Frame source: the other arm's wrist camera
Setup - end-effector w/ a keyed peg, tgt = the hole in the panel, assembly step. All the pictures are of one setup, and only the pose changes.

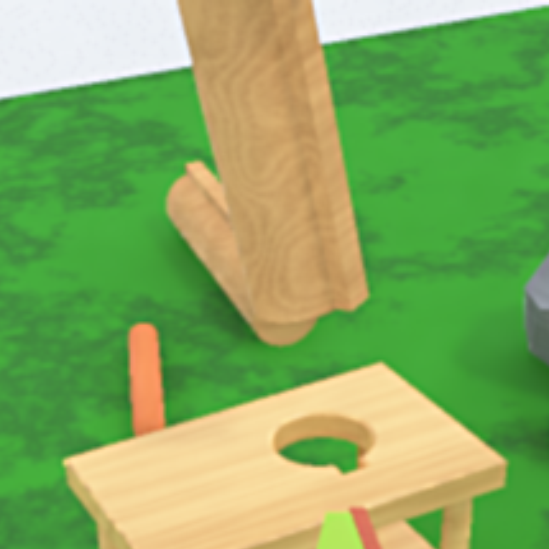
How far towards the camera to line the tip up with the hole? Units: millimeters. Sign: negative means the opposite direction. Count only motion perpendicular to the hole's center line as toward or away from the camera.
-1.8

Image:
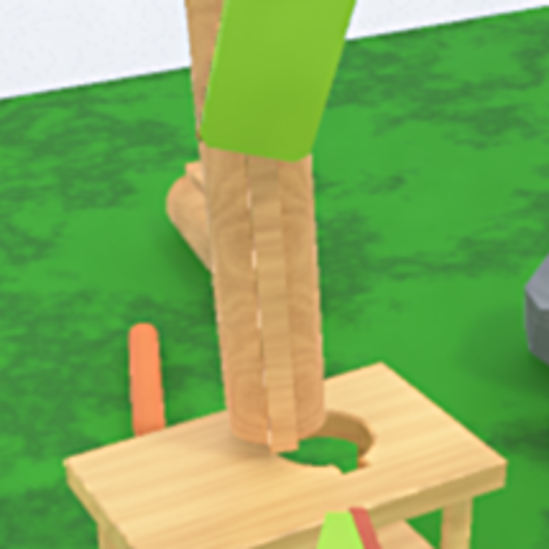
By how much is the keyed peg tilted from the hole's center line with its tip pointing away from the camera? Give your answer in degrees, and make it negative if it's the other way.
-2
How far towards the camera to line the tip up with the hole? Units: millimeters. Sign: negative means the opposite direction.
+3.0

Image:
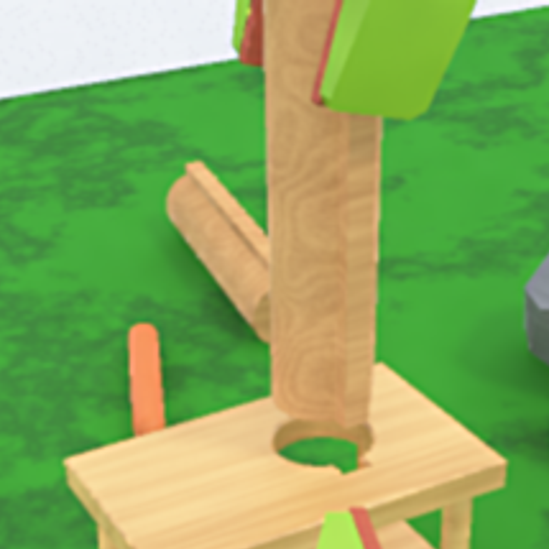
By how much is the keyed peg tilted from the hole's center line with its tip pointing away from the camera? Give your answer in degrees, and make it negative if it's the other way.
0
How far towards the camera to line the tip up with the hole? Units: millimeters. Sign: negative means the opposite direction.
0.0

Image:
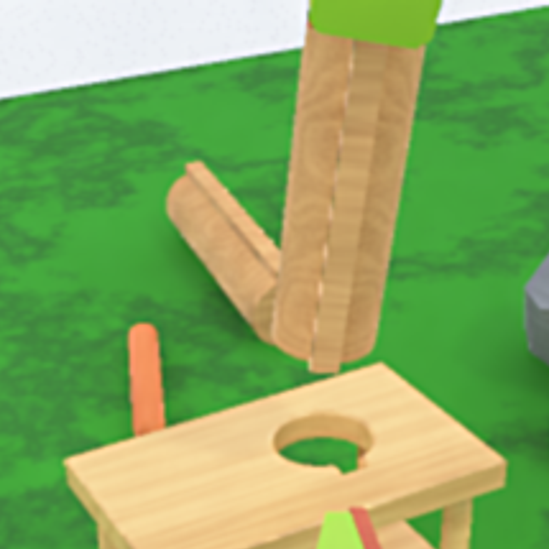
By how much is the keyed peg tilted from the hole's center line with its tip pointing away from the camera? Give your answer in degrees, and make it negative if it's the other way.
+3
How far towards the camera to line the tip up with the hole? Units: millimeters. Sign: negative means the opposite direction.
+0.1

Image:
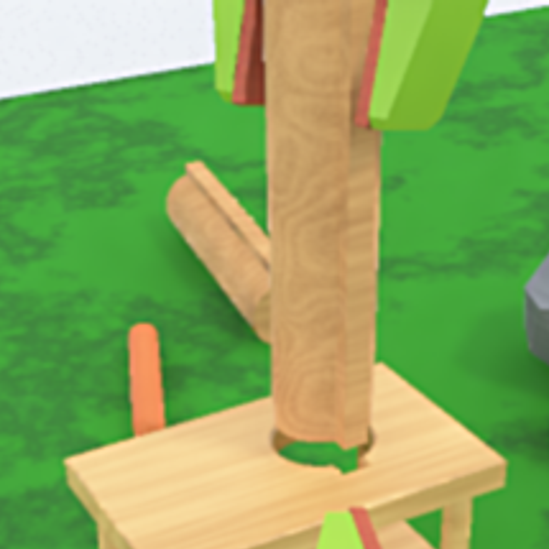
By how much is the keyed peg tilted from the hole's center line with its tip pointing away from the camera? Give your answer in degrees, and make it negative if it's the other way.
0
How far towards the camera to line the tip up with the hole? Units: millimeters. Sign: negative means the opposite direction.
0.0

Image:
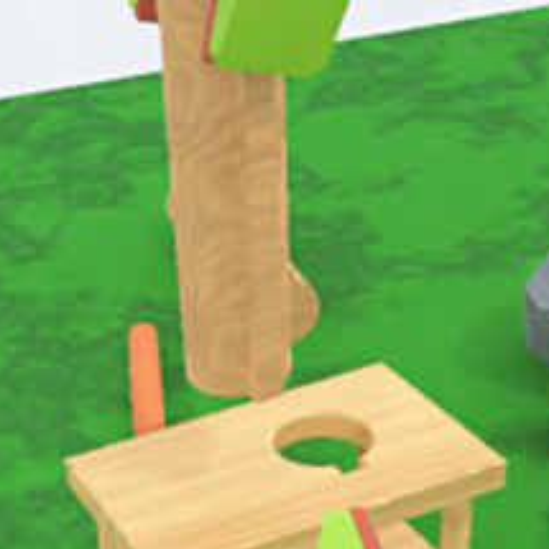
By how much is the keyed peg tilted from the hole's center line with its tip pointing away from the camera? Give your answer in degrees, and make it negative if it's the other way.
+1
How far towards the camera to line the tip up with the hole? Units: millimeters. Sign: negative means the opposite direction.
-6.8

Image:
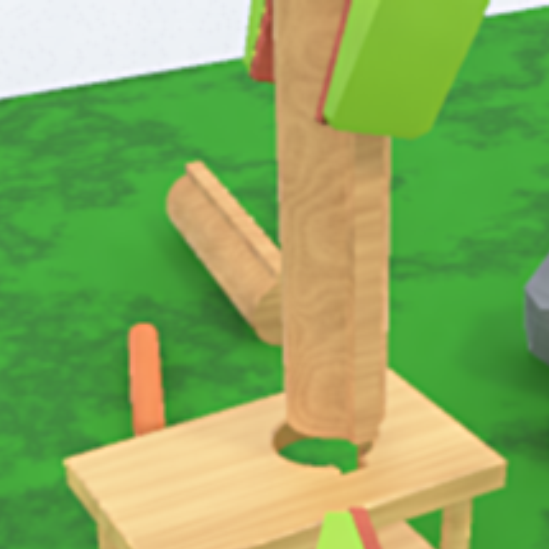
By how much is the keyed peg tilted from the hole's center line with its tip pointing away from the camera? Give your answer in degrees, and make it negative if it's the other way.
-3
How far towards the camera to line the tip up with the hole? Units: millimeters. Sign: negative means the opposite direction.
-0.5

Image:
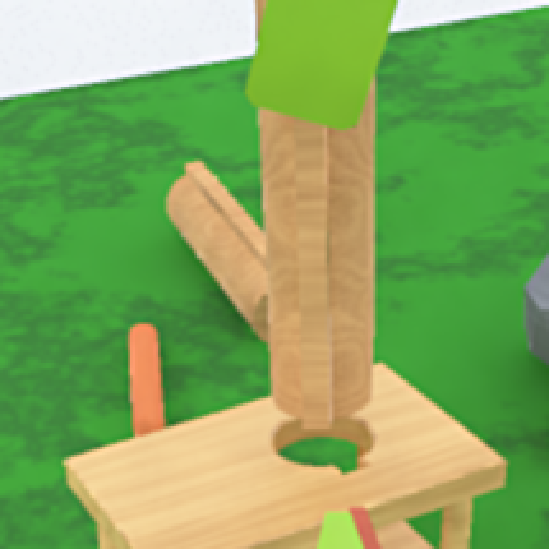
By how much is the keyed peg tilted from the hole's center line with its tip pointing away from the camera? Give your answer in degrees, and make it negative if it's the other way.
-1
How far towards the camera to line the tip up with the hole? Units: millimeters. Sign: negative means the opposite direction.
-0.1
